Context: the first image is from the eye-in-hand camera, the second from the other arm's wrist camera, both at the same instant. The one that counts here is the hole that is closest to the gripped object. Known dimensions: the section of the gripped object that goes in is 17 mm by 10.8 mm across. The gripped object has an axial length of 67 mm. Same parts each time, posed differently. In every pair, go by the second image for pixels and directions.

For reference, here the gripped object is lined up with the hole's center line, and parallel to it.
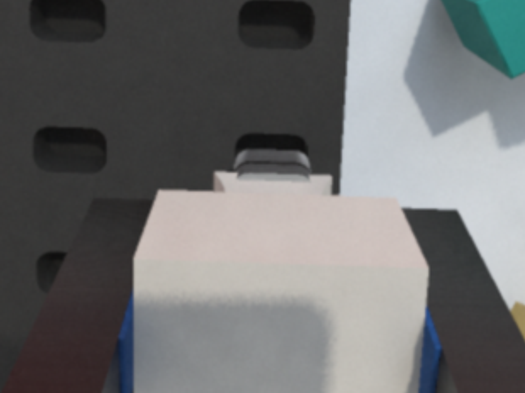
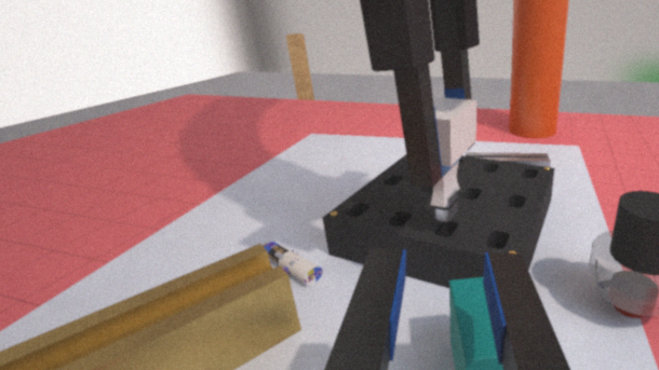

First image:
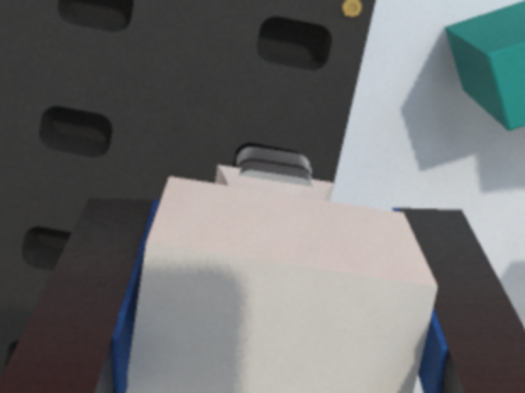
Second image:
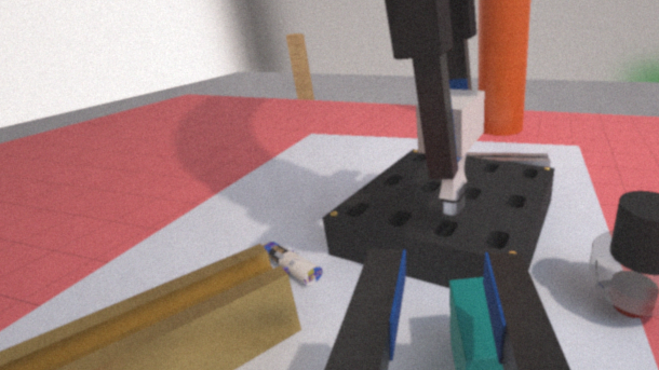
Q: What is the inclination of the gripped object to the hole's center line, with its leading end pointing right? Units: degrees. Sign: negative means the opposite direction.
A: 0.0

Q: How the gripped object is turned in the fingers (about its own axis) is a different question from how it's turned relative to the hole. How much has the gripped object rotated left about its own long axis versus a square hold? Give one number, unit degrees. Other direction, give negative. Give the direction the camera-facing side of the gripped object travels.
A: +7.3

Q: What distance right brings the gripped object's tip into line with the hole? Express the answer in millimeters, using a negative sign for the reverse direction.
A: -4.7

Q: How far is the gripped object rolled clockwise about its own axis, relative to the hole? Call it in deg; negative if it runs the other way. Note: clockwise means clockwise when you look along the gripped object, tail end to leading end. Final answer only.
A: -2.0

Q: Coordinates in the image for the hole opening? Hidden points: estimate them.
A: x=446, y=228

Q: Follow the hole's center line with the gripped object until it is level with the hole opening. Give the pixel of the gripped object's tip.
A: x=454, y=229

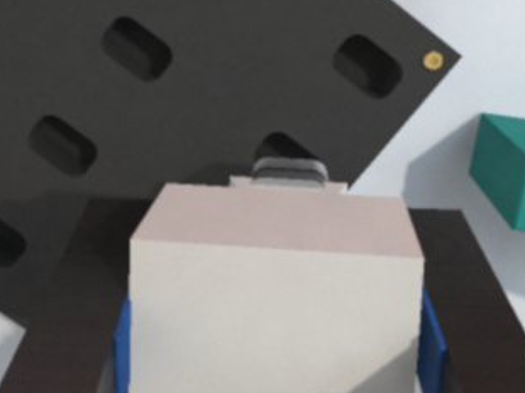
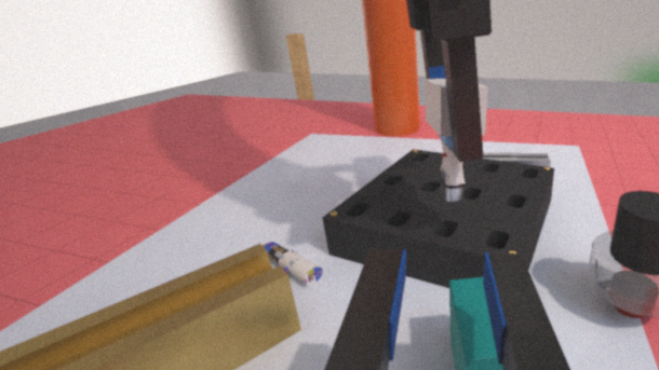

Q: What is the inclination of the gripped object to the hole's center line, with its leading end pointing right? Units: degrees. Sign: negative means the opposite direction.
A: -2.1

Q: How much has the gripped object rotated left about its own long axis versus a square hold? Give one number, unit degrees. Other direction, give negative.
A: +0.1

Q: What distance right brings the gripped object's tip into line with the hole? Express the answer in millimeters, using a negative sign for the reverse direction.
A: -3.5

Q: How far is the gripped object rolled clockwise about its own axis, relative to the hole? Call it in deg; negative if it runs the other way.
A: -36.1

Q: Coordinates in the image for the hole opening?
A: x=446, y=228

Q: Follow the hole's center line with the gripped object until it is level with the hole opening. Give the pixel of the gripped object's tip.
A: x=452, y=227

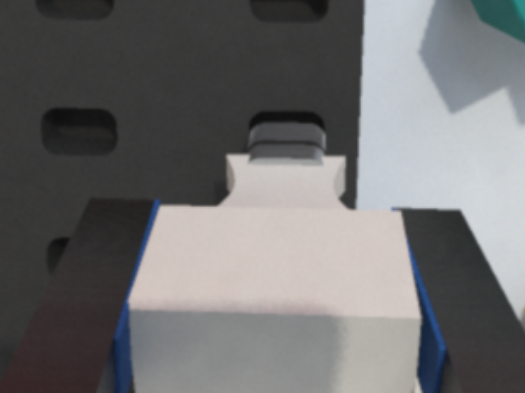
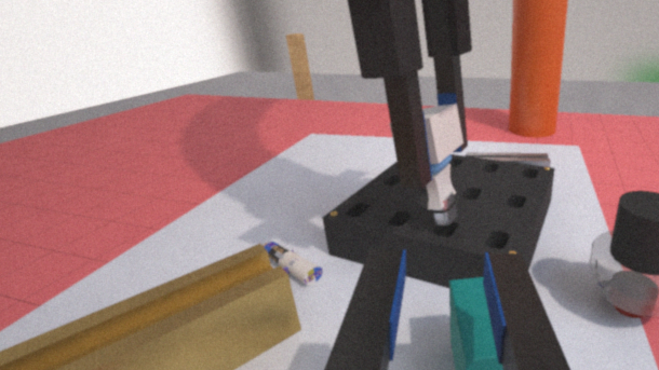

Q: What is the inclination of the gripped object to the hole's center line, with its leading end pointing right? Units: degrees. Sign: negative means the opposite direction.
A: +9.3

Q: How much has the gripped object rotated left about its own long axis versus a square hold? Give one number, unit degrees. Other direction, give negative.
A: -3.1

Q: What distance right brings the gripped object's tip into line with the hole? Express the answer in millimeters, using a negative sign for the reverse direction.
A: -0.1

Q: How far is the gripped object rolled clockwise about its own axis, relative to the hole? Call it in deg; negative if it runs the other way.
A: -1.6

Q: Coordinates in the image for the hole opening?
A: x=446, y=228

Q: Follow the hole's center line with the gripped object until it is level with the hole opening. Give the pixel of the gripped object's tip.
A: x=446, y=228

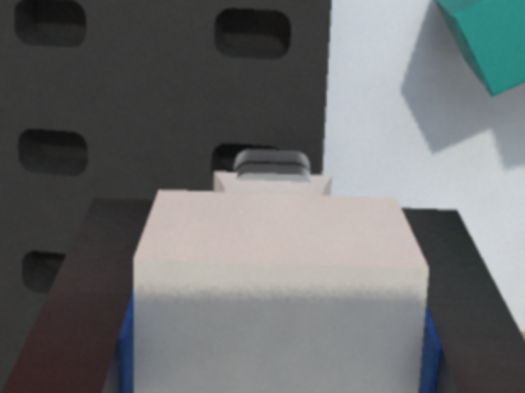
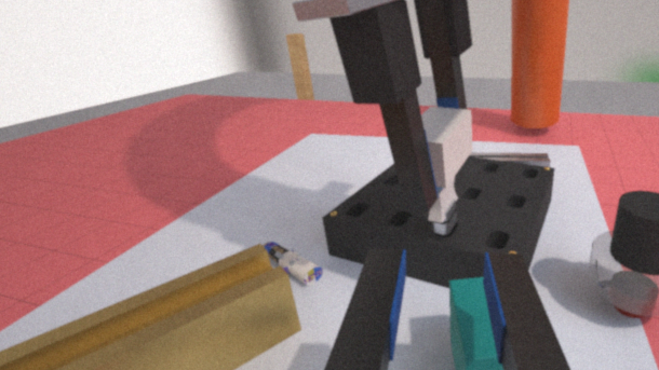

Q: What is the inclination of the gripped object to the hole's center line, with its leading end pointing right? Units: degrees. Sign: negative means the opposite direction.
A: +2.9

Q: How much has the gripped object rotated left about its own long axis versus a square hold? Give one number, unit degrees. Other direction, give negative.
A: 0.0

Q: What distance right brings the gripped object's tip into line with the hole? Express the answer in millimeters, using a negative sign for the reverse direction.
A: +0.8

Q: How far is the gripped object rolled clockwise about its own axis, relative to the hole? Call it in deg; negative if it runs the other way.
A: 0.0

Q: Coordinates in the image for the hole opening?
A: x=446, y=228

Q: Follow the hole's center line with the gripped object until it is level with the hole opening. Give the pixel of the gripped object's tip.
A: x=445, y=234

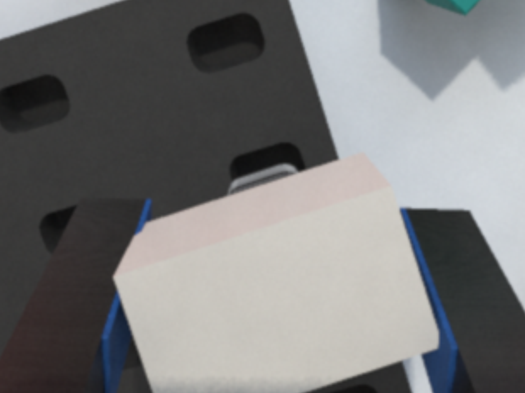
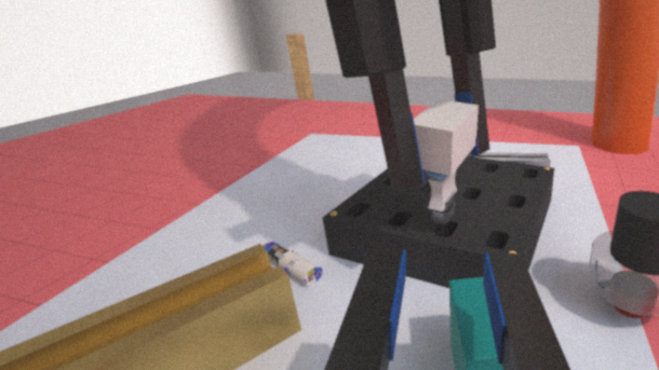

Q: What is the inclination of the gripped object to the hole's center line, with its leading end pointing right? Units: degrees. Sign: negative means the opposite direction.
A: -2.4

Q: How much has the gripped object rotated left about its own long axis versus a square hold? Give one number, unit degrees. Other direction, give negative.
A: -20.0

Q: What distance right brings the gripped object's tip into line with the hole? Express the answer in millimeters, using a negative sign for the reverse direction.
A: +2.0

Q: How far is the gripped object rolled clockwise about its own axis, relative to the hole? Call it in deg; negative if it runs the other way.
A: -0.4

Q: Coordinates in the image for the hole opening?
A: x=446, y=228

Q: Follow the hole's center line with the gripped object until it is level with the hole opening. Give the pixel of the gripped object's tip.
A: x=443, y=226
